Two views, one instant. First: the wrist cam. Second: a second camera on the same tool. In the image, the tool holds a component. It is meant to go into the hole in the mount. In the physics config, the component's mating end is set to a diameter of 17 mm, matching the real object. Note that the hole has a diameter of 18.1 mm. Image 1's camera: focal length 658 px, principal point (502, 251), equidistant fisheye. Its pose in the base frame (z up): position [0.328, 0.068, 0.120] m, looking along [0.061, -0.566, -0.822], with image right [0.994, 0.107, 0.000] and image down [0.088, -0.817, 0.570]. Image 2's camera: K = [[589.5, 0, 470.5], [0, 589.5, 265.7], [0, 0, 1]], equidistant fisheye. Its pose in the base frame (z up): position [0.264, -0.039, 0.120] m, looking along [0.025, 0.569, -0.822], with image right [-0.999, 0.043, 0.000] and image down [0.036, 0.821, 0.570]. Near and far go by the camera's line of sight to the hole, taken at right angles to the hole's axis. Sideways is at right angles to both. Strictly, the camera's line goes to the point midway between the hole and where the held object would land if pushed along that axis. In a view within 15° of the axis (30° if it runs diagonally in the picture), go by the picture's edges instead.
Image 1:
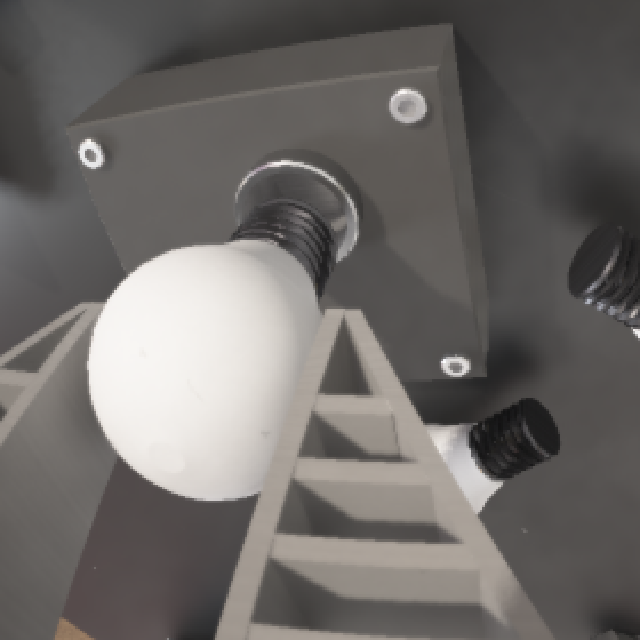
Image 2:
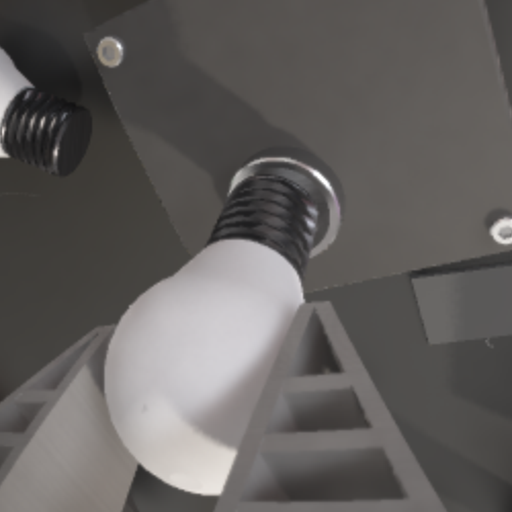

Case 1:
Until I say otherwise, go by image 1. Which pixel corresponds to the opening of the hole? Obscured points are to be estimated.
(294, 221)
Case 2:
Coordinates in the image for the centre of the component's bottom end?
(290, 243)
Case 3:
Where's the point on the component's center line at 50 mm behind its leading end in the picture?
(168, 453)
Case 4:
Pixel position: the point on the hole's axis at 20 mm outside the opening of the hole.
(258, 296)
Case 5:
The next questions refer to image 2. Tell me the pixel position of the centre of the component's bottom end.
(273, 211)
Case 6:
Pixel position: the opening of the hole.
(281, 213)
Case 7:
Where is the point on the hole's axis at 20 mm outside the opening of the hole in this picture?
(247, 278)
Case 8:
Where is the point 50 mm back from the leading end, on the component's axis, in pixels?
(187, 477)
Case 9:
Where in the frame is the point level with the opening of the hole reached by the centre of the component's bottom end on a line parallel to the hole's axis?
(278, 202)
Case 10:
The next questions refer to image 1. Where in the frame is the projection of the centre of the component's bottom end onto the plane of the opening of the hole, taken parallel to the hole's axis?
(295, 232)
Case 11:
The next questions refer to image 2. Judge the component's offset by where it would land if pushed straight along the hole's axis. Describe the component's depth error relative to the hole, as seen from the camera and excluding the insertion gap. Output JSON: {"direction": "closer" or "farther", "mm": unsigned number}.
{"direction": "closer", "mm": 1.8}
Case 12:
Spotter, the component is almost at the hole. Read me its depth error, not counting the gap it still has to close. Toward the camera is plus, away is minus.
+1.8 mm
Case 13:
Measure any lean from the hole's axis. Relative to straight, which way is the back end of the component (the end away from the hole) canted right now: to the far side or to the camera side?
Far side
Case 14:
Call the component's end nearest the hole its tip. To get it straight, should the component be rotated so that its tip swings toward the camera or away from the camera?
Away from the camera
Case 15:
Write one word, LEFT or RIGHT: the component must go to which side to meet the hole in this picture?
RIGHT
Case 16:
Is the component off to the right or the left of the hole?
It's off to the left.
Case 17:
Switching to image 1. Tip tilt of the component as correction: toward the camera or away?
As correction, the tip should be tilted 8° toward the camera.
